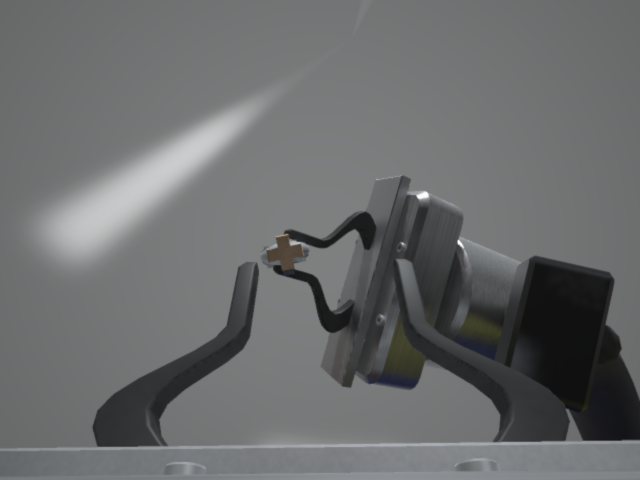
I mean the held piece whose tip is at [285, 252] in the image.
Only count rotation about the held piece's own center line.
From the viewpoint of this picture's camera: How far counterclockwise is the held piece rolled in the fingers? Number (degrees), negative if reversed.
28
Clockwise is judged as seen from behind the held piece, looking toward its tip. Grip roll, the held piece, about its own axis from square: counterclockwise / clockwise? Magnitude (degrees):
Clockwise, 28 degrees
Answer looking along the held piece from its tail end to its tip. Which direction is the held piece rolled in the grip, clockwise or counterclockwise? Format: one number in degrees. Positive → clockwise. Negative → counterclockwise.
28
